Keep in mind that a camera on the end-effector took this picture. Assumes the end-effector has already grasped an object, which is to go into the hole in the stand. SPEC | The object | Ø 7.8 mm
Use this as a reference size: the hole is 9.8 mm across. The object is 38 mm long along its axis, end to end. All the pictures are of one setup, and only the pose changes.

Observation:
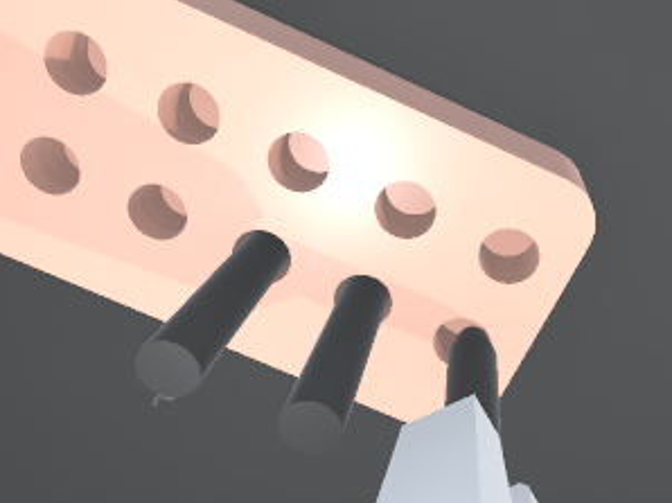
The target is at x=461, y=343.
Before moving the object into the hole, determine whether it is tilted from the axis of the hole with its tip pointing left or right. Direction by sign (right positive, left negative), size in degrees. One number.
-2
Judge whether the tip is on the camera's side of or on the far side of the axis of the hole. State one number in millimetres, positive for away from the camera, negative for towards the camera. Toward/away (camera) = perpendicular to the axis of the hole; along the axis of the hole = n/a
-1.4
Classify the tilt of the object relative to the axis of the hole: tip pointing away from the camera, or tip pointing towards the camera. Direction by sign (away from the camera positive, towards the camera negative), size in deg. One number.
-4
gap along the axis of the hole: 0.3 mm

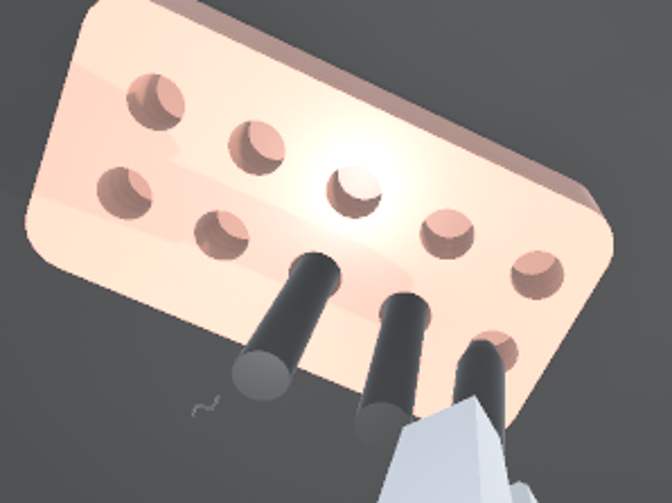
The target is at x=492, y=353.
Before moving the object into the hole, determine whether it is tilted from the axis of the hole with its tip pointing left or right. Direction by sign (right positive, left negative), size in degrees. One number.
+4
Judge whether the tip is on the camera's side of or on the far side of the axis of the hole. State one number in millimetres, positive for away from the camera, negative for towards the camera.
-7.4
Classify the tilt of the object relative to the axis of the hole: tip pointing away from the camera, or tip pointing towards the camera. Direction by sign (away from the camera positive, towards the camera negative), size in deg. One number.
0
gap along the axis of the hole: 10.4 mm

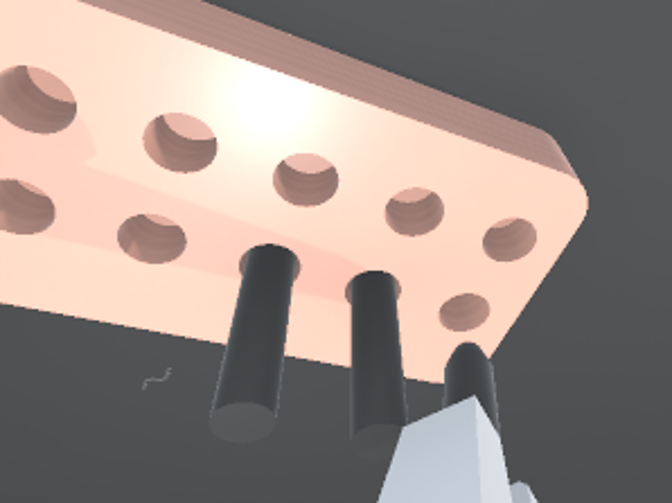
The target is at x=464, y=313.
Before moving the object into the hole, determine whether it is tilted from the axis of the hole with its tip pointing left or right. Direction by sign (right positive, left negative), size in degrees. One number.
+5
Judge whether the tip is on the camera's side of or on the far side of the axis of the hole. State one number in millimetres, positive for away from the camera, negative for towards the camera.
-1.8
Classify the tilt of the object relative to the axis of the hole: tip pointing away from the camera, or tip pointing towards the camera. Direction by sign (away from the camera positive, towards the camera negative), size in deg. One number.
+17
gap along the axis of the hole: 10.9 mm

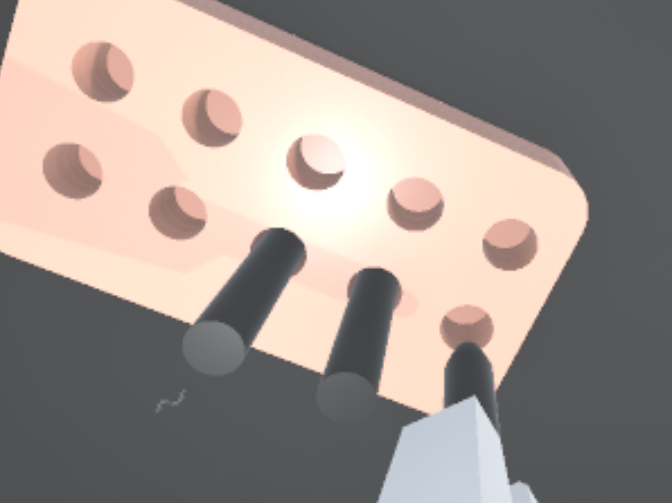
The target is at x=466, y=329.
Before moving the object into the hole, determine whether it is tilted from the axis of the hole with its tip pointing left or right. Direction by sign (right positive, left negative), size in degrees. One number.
0
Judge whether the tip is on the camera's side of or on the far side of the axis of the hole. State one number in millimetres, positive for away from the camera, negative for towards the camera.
0.0
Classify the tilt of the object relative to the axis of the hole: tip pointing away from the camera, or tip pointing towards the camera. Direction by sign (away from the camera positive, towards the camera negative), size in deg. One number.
0
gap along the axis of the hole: 7.9 mm

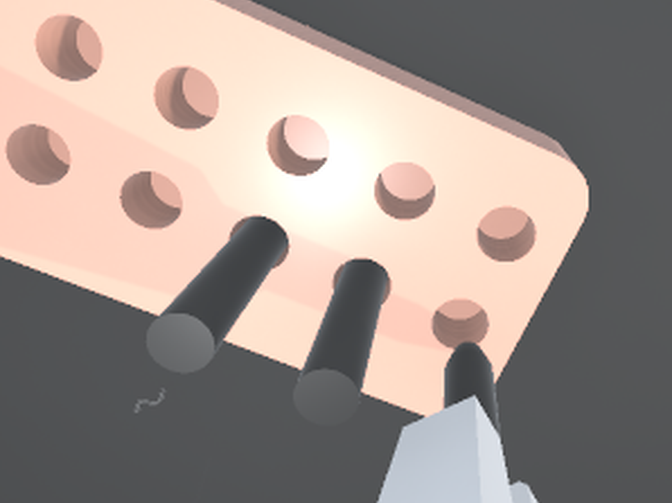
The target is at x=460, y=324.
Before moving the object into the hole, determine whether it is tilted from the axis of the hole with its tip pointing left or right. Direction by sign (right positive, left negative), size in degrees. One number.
0
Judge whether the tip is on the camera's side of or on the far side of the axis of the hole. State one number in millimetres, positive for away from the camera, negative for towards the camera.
+4.2
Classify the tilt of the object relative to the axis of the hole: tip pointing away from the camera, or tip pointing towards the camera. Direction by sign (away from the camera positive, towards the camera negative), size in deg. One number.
0
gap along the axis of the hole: 2.5 mm
